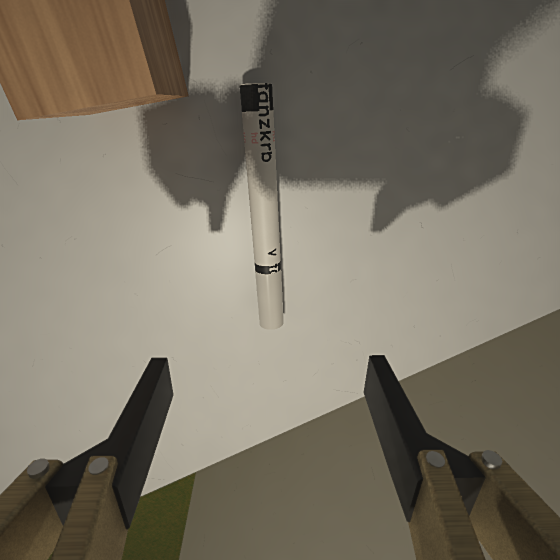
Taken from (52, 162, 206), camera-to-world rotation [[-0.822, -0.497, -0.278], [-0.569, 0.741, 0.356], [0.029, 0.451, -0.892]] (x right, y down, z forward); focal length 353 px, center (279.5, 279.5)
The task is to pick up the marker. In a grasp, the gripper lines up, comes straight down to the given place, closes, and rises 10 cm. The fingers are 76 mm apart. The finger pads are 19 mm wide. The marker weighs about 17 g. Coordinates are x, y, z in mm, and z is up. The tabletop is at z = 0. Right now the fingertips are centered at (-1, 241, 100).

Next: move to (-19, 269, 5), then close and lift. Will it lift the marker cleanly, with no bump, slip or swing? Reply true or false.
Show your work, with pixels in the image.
Open fingertips: (210, 316) and (323, 315)
Their height above the table: 5 mm
Way in: clear.
The fingers overlap it by 11 mm from their tips.
Width at the pads: 16 mm
Once gripped, the pads press on it head-on.
Weight: about 17 g
Center of mass: (264, 222), 65 mm horizontally from the middle of where it's gripped
The pads can hold that.
Answer: true

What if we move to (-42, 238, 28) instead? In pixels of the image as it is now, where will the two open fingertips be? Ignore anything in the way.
(264, 317) and (390, 316)

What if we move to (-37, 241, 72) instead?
(252, 366) and (406, 365)

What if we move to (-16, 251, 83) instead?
(199, 379) and (366, 377)

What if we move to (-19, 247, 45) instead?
(220, 327) and (359, 326)
